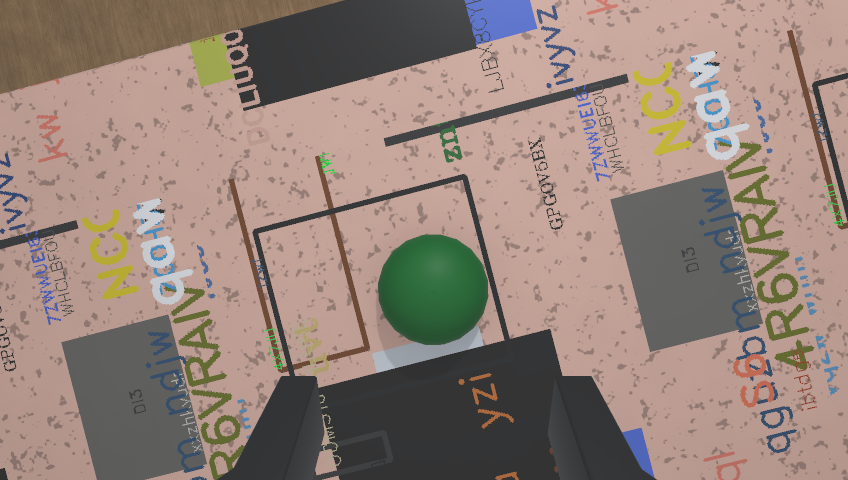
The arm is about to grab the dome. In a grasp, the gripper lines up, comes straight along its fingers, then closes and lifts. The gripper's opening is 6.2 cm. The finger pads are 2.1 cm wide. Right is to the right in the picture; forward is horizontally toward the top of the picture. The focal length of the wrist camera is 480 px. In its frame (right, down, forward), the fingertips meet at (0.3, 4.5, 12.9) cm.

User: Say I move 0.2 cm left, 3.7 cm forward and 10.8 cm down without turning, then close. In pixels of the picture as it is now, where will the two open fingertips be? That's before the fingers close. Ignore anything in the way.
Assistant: (367, 254) and (492, 253)

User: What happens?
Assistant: It slips out of the fingers as they lift.
